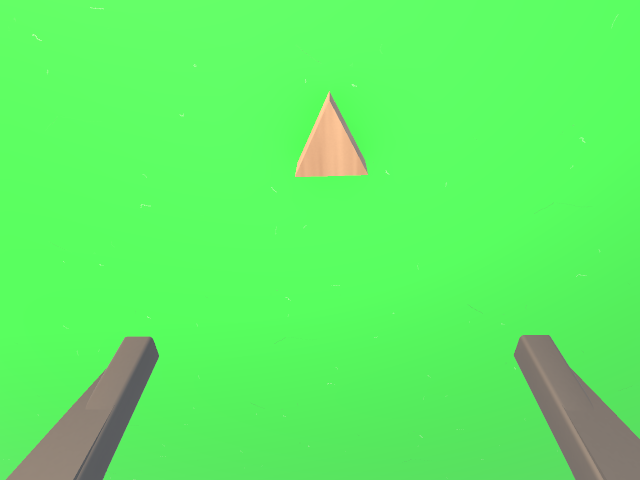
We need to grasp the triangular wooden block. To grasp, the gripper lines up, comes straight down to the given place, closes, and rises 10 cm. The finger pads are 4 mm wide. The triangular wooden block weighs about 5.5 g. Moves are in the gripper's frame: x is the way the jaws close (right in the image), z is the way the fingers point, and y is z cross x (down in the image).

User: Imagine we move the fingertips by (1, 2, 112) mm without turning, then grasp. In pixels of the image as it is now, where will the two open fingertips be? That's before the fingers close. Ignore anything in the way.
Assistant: (246, 167) and (420, 164)

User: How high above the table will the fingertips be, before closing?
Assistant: 7 mm

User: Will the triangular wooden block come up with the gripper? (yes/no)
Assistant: yes

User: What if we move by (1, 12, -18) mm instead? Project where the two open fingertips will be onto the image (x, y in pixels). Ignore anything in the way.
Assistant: (144, 452) and (542, 454)

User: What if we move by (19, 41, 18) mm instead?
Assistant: (267, 392) and (522, 392)

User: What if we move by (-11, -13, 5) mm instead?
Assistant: (104, 289) and (469, 286)

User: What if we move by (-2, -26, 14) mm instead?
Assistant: (140, 218) and (508, 212)

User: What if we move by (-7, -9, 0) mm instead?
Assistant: (113, 316) and (491, 314)

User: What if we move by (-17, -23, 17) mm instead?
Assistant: (89, 221) and (435, 216)

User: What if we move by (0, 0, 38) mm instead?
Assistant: (202, 252) and (466, 249)
